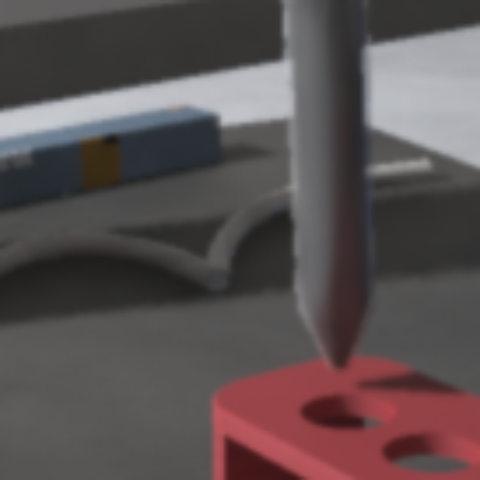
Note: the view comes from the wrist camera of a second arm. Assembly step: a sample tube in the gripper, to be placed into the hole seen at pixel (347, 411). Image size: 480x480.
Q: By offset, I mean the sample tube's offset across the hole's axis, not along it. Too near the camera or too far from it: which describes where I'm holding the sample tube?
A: Too far from it.

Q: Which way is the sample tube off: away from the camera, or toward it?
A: away

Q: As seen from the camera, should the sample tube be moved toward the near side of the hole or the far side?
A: near

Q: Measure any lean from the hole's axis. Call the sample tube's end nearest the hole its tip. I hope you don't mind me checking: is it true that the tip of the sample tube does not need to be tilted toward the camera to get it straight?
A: No

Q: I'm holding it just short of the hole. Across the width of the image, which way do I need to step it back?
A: To the right.

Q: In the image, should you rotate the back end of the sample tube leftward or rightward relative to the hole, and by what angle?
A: Rightward, 2°

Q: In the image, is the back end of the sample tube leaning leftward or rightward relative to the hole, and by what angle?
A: Leftward, 2°
